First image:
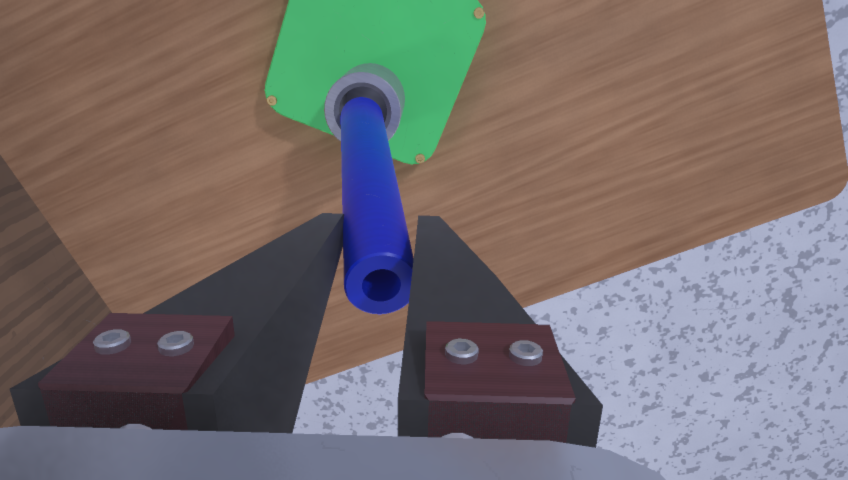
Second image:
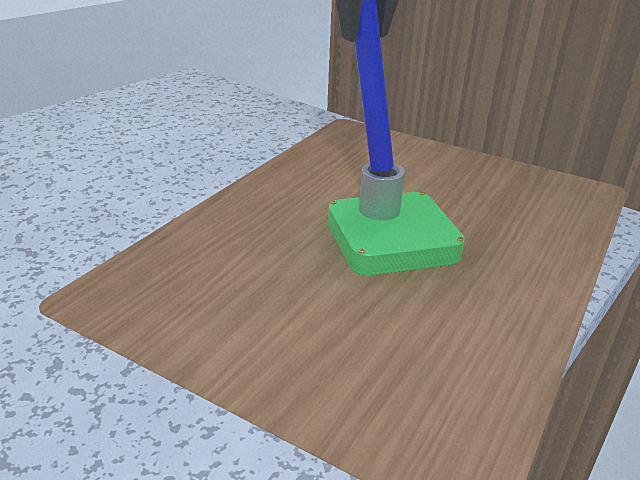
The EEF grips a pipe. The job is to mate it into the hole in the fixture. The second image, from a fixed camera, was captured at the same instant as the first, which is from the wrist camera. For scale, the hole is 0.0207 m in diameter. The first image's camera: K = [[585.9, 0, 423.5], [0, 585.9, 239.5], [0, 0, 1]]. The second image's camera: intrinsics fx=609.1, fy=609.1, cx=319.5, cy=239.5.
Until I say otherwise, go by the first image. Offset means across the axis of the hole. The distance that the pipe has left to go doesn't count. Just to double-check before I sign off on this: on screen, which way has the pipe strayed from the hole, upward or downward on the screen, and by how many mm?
Downward, 2.1 mm
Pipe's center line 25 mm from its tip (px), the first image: (364, 138)
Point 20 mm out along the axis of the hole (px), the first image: (356, 121)

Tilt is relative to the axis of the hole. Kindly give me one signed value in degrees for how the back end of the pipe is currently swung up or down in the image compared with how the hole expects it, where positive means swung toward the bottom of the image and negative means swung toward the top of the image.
+7°
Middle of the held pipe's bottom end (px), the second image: (382, 166)
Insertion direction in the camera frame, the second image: [-0.03, 0.84, 0.54]
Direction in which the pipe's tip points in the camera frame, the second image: [0.16, 0.84, 0.52]
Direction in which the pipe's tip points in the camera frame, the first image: [-0.13, -0.49, 0.86]
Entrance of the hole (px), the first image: (362, 111)
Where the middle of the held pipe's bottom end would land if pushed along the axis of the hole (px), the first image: (362, 117)
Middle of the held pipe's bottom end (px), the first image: (361, 117)
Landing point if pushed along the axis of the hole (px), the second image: (381, 168)
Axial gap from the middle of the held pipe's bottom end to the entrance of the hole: 1.9 mm
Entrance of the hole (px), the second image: (383, 169)
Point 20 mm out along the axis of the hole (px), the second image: (386, 145)
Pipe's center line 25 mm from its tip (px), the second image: (378, 136)

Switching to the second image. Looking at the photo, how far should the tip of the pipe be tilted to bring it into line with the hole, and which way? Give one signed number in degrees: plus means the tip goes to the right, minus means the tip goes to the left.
-11°

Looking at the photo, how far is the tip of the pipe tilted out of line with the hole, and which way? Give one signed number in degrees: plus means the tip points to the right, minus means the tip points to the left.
11°

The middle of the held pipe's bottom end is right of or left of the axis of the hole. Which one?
Left

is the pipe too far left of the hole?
yes
